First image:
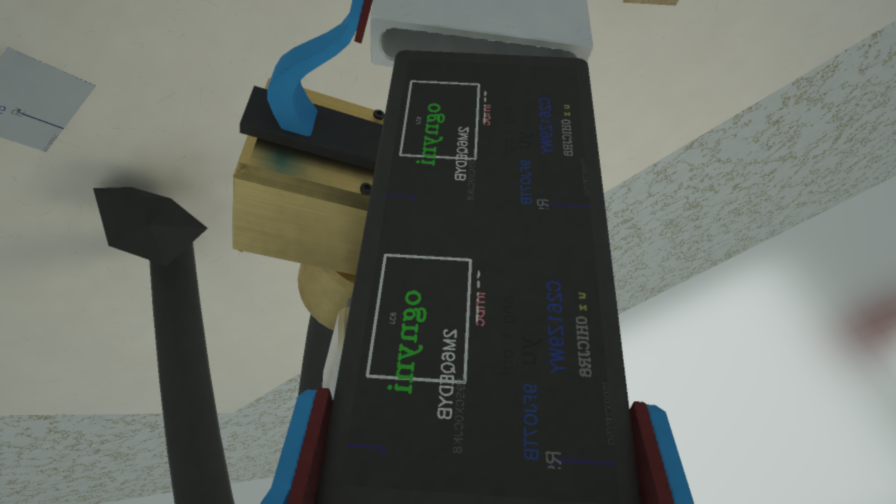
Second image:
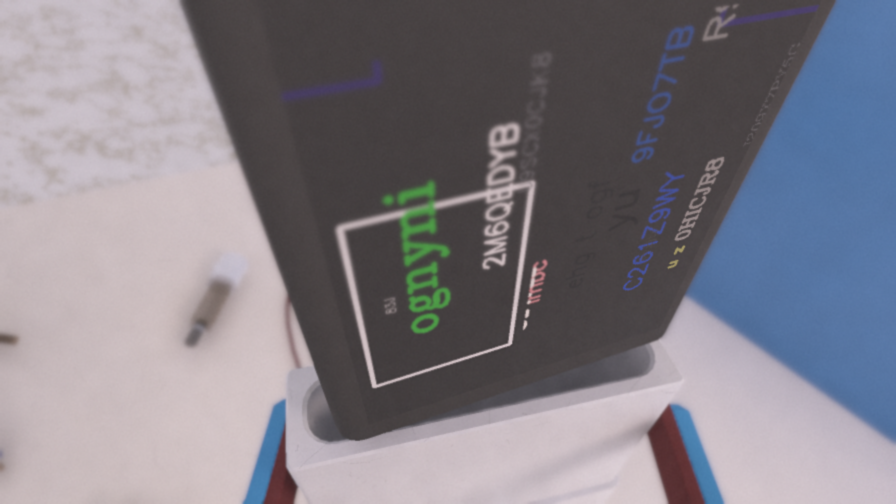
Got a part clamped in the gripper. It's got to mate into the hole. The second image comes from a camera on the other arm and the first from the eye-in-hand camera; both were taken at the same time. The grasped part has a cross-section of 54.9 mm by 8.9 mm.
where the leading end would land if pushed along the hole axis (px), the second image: (508, 373)
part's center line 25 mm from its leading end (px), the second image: (526, 252)
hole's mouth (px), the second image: (486, 375)
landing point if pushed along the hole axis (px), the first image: (490, 59)
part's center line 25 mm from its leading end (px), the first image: (488, 128)

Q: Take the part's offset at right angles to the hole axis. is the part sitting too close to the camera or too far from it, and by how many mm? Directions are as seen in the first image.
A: too far from the camera, 1 mm

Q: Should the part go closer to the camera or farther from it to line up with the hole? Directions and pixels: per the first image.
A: Closer

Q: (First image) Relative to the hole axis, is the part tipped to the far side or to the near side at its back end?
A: near side

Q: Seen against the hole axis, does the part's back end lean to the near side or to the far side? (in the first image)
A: near side
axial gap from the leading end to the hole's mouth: 2 mm
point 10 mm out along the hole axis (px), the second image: (491, 340)
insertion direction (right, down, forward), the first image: [0.05, -0.88, 0.48]

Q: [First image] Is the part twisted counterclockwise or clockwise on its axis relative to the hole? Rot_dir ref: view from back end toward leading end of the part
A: counterclockwise

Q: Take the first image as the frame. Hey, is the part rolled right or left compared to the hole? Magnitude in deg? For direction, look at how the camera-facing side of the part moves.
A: 6 degrees left

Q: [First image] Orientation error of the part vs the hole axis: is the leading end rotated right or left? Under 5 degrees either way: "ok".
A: ok

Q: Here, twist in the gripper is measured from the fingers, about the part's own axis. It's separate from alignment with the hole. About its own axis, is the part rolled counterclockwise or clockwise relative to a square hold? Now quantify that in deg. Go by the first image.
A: 0 degrees
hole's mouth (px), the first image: (479, 56)
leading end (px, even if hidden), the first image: (490, 64)
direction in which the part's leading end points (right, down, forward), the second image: [0.01, 0.71, 0.70]
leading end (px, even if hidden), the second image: (509, 365)

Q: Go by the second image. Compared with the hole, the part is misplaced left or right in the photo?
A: Right

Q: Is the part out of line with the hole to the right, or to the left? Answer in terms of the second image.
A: right
